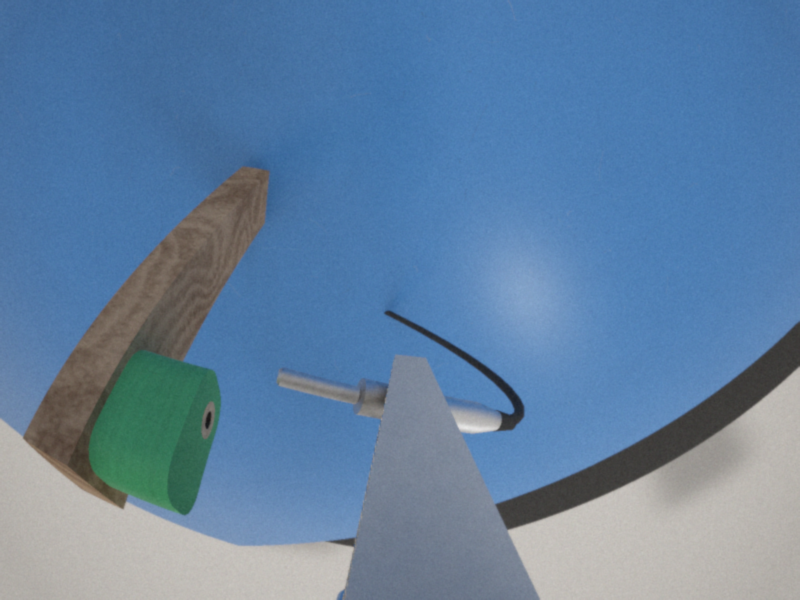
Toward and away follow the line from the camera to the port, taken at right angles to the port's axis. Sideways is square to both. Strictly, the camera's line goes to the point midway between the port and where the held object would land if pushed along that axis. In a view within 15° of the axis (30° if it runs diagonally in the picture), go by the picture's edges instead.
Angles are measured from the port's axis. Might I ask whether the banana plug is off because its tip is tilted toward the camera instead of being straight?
Yes

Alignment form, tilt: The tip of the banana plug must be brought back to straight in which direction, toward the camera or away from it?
The tip must be brought back 10.1° away from the camera.

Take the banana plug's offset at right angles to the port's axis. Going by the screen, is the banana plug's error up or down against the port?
The error is up on the screen.

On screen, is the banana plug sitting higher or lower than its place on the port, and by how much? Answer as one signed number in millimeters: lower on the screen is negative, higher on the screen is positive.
+13.7 mm

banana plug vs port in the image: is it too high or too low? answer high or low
high

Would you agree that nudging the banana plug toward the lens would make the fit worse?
Yes

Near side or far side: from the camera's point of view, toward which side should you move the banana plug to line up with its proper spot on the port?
Far side

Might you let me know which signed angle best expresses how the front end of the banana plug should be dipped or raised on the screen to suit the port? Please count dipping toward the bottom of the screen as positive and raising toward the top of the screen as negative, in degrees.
+2.3°

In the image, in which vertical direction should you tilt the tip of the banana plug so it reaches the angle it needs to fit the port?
Down

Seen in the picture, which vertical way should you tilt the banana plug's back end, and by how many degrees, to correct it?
Up, 2.3°
